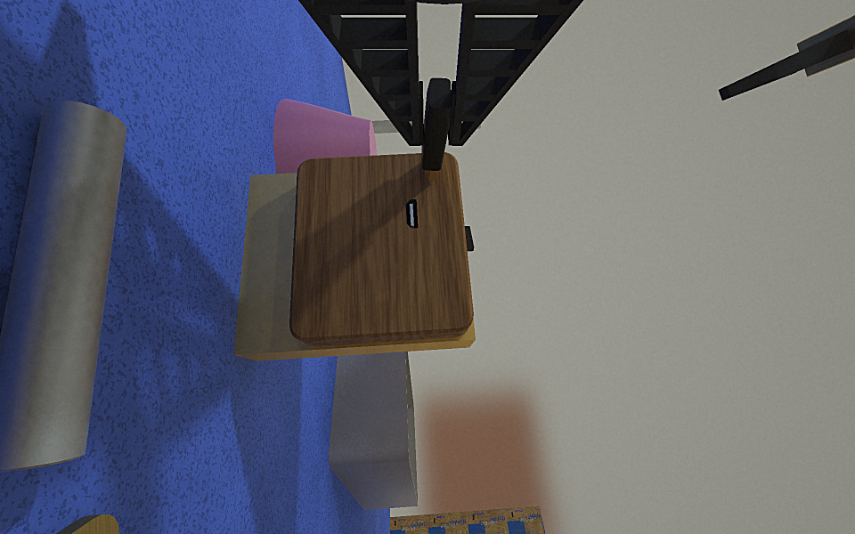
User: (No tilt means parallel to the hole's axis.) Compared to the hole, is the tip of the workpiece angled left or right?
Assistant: Left.

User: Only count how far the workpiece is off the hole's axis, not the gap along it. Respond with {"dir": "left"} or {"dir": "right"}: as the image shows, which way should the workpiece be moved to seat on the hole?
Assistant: {"dir": "left"}

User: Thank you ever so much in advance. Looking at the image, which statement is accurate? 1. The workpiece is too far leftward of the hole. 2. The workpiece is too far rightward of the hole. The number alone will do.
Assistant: 2

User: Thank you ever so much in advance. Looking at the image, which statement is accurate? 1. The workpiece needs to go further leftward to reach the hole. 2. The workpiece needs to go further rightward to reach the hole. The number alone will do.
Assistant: 1

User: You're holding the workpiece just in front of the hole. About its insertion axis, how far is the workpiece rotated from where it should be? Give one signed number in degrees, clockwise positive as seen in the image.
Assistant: +4°

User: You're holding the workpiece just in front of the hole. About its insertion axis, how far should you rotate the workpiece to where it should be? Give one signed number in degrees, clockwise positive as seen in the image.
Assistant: -4°

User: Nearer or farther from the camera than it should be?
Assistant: farther
